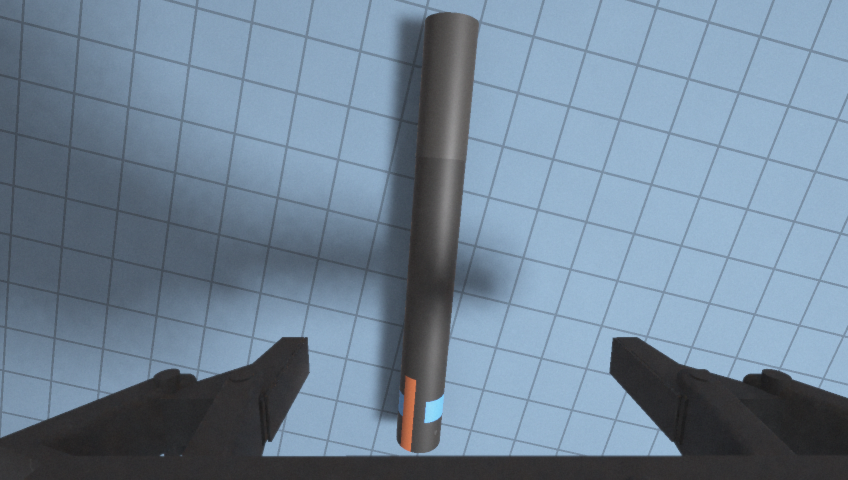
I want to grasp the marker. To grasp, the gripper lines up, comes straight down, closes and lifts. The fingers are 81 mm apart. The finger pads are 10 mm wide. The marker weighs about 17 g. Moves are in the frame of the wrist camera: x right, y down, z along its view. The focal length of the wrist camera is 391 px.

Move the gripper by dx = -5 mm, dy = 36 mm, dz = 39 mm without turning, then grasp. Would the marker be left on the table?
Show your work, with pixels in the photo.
Open fingertips: (325, 420) and (545, 420)
Their height above the table: 6 mm
Way in: clear.
The fingers overlap it by 10 mm from their tips.
Width at the pads: 15 mm
Once gripped, the pads press on it head-on.
Weight: about 17 g
Center of mass: (433, 249), 66 mm horizontally from the middle of where it's gripped
The pads can hold that.
Answer: No.

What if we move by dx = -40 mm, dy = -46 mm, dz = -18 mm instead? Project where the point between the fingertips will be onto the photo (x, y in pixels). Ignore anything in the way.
(288, 171)

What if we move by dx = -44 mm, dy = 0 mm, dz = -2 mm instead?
(291, 357)

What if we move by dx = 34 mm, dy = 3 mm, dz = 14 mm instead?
(568, 352)

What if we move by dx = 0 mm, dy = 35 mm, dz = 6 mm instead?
(458, 470)

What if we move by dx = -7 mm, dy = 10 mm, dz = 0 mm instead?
(433, 392)

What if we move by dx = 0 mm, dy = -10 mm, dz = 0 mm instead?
(459, 318)

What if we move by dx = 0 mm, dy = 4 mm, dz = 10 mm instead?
(456, 359)
